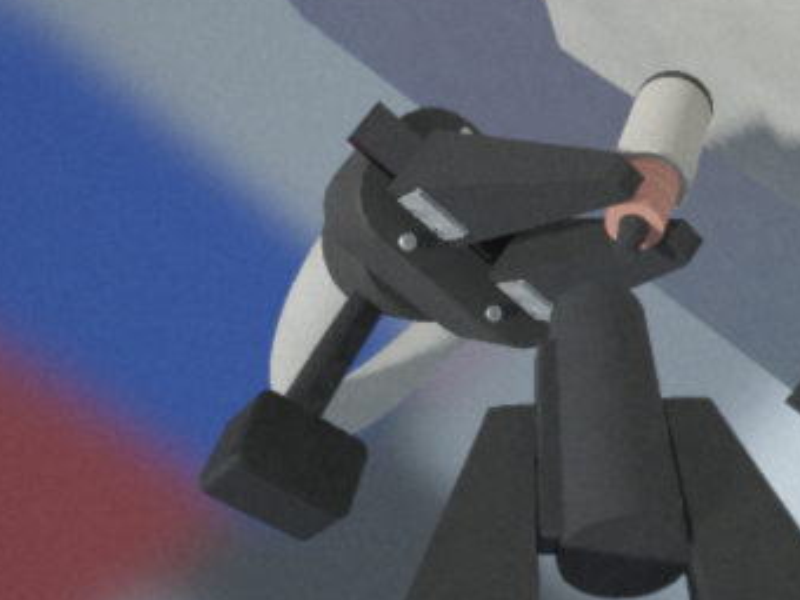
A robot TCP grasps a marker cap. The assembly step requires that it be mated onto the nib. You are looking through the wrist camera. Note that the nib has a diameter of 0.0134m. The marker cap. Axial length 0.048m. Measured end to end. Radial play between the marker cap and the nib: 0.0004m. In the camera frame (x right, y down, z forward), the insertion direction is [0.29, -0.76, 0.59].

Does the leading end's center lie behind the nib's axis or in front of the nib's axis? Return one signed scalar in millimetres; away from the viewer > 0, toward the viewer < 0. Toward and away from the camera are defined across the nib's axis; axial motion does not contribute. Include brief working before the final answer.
Leading end at (597, 321), nib at (624, 256)
Gap along the axis ≈ 23.3 mm
Pushed straight on, it lands at (627, 230)
Its miss has a component of 26.0 px toward the viewer
Scale that way ≈ 3.77 px/mm
Offset = 26.0 / 3.77 = 6.9 mm
Answer: -6.9

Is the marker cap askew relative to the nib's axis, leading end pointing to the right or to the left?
left

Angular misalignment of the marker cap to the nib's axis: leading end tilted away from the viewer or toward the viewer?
away
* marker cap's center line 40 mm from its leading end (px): (617, 505)
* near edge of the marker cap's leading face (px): (606, 281)
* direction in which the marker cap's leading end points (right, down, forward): [-0.02, -0.63, 0.78]
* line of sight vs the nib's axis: 45°
